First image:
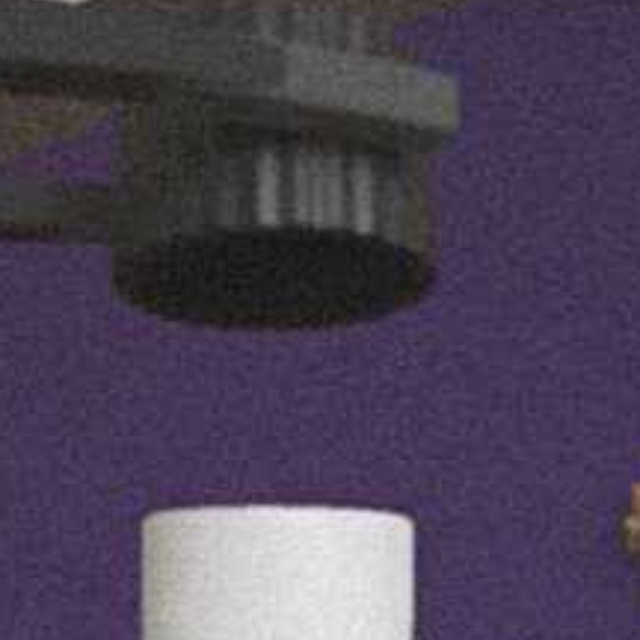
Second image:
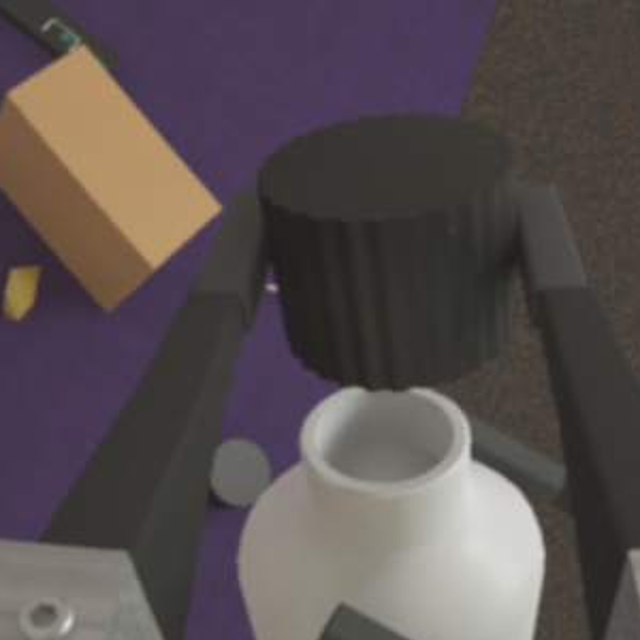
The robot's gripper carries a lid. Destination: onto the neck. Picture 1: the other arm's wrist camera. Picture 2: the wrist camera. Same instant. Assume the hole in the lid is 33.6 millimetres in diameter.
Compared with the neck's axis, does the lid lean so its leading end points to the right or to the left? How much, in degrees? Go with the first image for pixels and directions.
1.3° right

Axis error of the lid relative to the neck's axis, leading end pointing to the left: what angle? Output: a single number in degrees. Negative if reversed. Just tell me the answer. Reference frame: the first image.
-1.3

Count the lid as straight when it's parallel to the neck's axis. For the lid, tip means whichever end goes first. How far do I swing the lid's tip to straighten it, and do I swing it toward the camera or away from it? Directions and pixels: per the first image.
3.7°, away from the camera

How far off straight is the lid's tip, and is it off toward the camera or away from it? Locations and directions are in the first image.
3.7°, toward the camera

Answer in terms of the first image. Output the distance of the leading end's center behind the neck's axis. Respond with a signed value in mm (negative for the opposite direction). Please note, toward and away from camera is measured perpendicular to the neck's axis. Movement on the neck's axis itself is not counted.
-4.4

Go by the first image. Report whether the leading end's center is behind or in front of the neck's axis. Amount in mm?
4.4 mm in front
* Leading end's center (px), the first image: (274, 284)
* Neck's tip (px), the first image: (278, 519)
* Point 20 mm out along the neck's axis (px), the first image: (280, 360)
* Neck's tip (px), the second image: (384, 433)
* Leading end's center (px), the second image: (401, 317)
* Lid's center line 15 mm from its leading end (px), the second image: (393, 240)
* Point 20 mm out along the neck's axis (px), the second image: (380, 350)
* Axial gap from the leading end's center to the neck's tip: 28.7 mm
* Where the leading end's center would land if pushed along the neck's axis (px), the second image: (404, 441)
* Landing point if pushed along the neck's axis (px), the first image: (271, 516)
